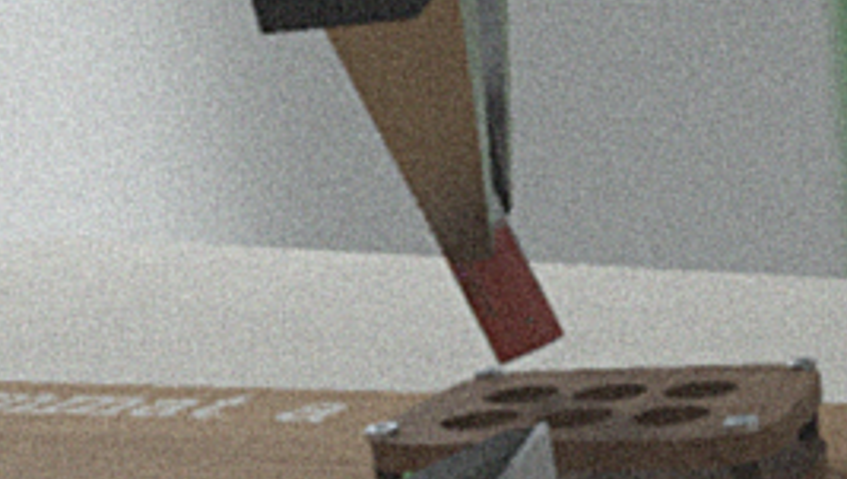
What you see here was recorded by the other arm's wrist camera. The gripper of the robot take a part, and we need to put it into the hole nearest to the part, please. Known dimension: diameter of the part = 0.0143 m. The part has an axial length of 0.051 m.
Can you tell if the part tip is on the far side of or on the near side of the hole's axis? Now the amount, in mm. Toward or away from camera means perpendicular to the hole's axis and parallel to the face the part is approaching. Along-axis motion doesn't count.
Unclear from this view: somewhere between 10.0 mm to the near side and 3.0 mm to the far side. I'd look again from closer, or from another side.
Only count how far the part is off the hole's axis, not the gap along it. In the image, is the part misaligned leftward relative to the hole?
No
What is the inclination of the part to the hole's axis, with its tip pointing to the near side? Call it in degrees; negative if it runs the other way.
9
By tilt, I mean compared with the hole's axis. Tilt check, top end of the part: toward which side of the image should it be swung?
Right
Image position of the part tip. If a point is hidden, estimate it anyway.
(533, 351)
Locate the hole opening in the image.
(521, 394)
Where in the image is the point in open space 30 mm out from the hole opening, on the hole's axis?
(501, 245)
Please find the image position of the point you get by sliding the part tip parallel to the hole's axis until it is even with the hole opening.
(538, 393)
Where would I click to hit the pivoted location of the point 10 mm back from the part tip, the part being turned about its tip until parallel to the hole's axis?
(526, 301)
